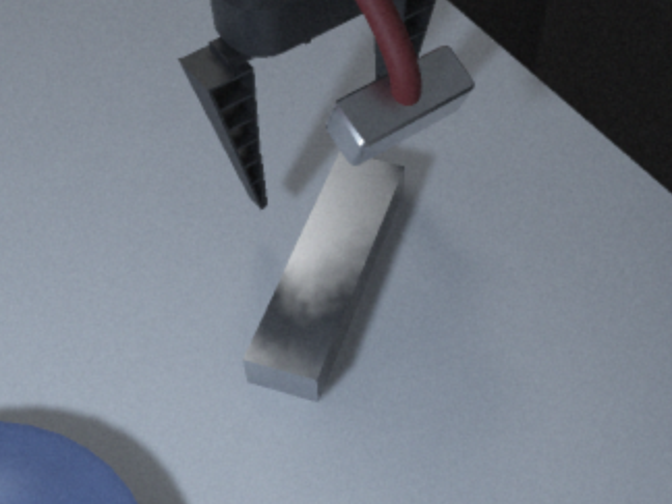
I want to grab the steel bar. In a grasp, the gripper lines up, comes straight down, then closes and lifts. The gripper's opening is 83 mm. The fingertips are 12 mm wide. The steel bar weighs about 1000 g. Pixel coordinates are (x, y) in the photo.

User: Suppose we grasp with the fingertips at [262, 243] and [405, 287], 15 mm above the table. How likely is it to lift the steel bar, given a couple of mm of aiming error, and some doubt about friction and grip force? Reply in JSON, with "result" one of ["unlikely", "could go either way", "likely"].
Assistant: {"result": "likely"}
